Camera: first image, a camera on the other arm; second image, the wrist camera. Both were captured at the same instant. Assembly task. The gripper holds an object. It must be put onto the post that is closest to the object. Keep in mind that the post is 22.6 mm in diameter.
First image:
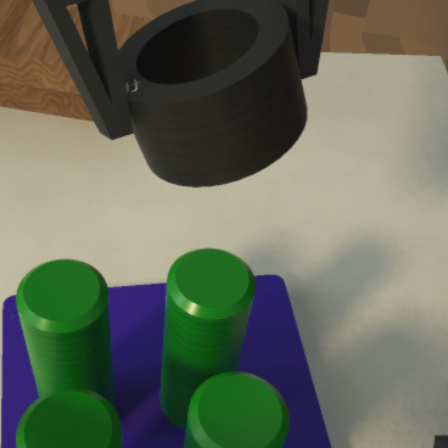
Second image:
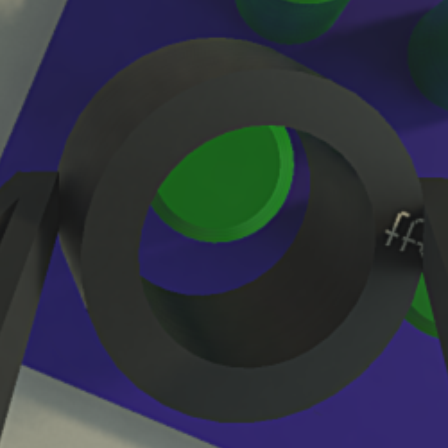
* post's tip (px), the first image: (212, 277)
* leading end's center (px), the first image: (224, 130)
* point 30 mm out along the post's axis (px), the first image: (224, 192)
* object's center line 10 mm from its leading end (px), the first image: (210, 88)
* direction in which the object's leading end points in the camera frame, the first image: [0.31, 0.63, 0.72]
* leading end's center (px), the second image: (209, 190)
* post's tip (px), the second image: (216, 162)
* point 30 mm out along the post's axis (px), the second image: (212, 162)
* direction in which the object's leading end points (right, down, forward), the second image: [-0.26, -0.07, 0.96]
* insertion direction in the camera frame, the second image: [0.00, 0.19, 0.98]
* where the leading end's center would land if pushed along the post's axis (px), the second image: (216, 184)
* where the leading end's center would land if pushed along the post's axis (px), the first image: (205, 269)

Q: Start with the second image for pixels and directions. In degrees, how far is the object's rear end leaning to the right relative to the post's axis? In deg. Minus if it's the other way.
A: 16

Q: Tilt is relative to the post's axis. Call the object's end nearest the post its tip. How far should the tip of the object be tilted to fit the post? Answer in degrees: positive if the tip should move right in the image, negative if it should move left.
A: +16°

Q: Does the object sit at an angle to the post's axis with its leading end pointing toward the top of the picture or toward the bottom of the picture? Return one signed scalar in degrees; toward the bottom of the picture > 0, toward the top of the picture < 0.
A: -14

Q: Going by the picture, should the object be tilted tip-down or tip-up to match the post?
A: tip-down

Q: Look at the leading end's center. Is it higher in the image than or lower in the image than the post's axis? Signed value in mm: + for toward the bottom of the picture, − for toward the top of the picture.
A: 3.0

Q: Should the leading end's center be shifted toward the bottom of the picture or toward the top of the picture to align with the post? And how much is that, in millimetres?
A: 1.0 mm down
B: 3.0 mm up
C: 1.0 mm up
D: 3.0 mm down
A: B
